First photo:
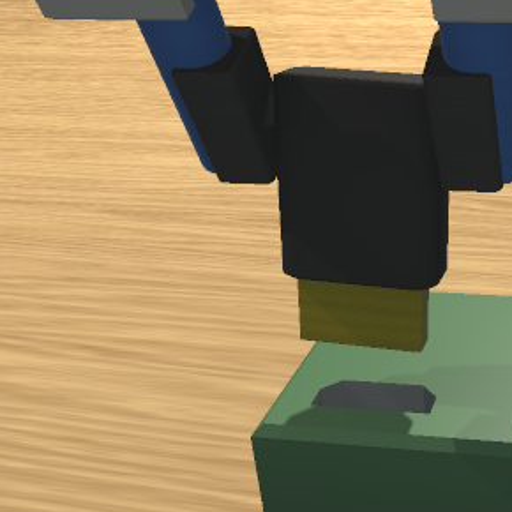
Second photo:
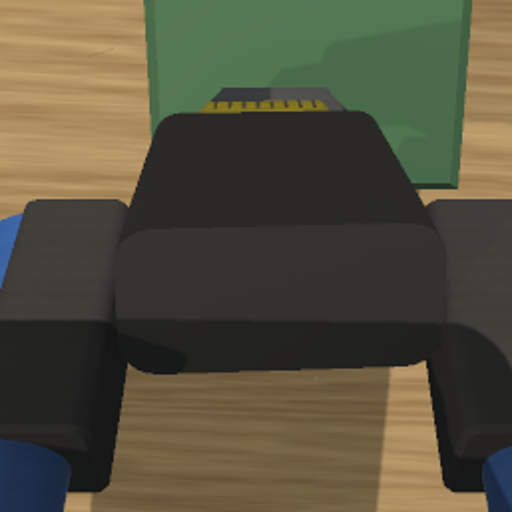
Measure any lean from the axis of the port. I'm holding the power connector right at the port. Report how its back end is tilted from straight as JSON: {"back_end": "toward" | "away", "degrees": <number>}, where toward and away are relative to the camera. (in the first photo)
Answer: {"back_end": "away", "degrees": 3}
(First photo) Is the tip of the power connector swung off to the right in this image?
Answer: No.
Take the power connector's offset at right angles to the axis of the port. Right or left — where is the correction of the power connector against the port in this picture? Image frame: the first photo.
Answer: Right
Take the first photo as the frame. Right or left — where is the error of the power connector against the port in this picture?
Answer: Left
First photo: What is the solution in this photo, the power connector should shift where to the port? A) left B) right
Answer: B
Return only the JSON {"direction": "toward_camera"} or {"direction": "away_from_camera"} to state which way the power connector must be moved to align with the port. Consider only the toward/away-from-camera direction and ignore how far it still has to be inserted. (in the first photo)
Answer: {"direction": "toward_camera"}
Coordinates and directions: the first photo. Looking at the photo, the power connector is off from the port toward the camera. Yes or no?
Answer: No
